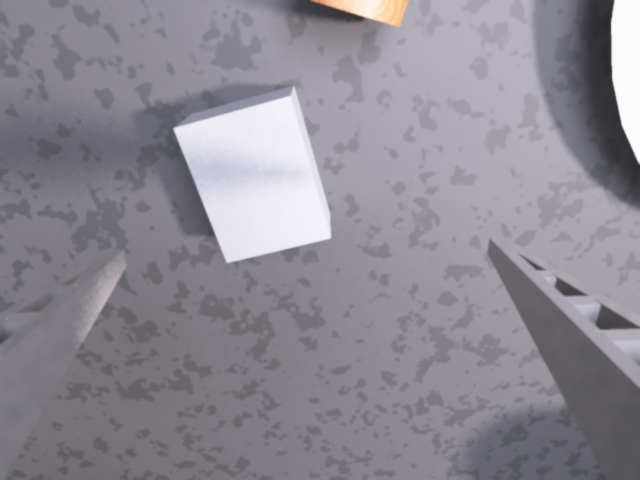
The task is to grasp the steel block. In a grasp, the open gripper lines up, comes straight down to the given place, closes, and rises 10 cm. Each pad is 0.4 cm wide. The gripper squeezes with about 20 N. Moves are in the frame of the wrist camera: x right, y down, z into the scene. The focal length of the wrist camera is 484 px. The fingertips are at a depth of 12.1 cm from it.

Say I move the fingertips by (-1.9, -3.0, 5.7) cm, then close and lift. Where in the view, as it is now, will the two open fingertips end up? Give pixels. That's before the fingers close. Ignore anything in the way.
(137, 171) and (382, 163)

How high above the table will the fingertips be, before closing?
1.1 cm

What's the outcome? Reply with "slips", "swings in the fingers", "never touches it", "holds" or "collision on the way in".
holds
